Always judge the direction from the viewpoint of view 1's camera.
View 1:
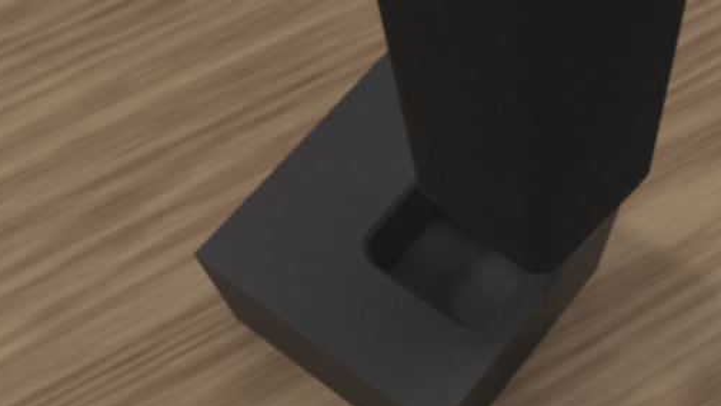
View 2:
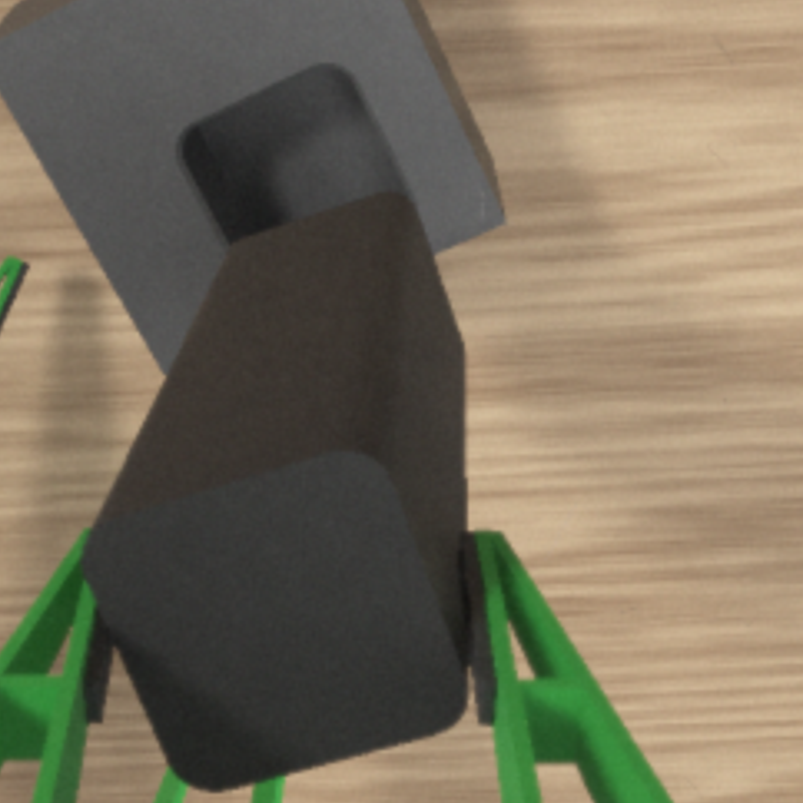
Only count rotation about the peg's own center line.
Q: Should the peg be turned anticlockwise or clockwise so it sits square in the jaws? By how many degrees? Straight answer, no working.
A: 20 degrees clockwise

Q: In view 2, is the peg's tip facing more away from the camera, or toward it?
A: away

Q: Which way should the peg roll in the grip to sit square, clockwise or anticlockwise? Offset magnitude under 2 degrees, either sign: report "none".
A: clockwise
